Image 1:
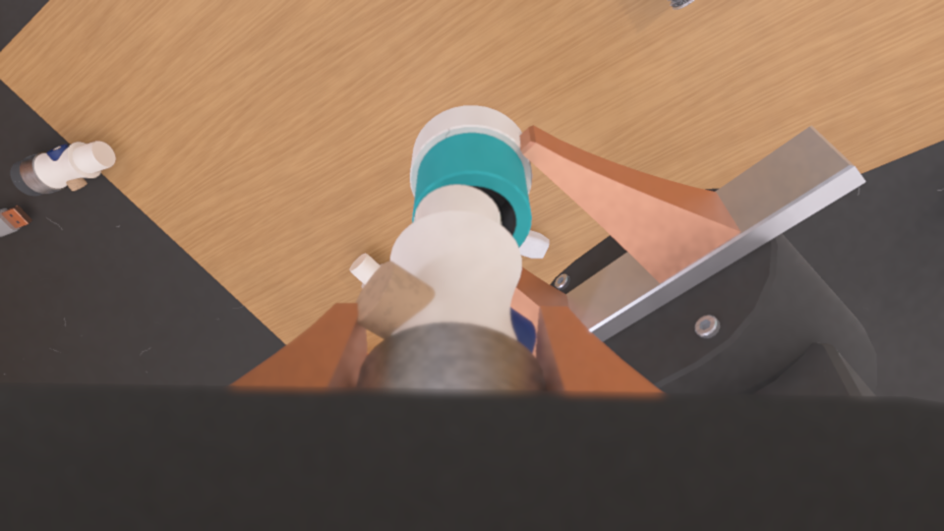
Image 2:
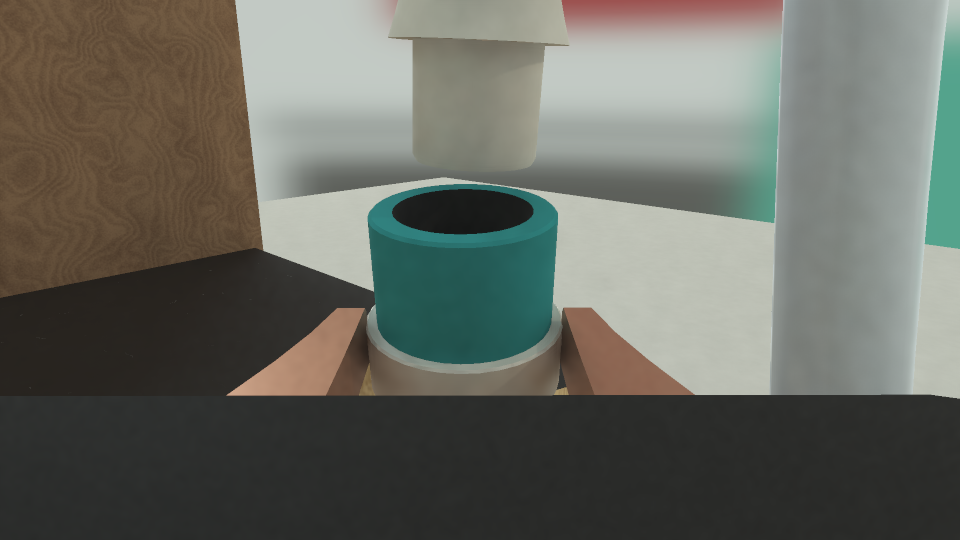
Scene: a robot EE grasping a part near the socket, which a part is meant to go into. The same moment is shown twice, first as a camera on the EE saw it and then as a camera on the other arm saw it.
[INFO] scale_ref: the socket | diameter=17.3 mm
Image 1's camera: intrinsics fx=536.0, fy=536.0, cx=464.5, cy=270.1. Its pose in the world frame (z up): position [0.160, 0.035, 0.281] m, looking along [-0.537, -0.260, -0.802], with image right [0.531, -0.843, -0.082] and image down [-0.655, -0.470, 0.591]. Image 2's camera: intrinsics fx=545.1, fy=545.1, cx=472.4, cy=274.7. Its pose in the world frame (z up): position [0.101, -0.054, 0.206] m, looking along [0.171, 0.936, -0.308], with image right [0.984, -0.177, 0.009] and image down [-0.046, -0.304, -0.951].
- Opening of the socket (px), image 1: (472, 223)
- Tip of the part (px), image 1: (457, 220)
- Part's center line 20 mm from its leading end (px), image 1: (455, 292)
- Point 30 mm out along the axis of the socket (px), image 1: (474, 343)
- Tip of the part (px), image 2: (473, 160)
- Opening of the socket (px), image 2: (463, 209)
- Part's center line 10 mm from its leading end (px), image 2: (477, 76)
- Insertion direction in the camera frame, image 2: [0.01, 0.90, 0.43]
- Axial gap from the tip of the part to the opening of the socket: 5 mm
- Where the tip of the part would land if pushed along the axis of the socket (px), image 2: (474, 197)
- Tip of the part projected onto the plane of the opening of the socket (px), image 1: (457, 205)
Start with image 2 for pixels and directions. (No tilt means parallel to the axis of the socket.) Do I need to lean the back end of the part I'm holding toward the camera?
Yes.
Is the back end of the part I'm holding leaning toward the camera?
No.
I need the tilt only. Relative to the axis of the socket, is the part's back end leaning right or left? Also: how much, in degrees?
3 deg right
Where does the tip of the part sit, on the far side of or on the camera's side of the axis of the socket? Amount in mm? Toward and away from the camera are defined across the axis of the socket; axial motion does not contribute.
5 mm to the far side
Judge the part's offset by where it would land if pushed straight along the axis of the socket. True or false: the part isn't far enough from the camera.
False
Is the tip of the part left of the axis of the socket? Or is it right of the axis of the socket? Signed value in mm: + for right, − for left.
1
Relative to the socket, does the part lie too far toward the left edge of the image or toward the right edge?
It lies too far toward the right edge.
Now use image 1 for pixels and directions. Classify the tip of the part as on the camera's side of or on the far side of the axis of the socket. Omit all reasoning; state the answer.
Camera's side
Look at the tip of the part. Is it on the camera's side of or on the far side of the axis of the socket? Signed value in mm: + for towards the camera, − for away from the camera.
4
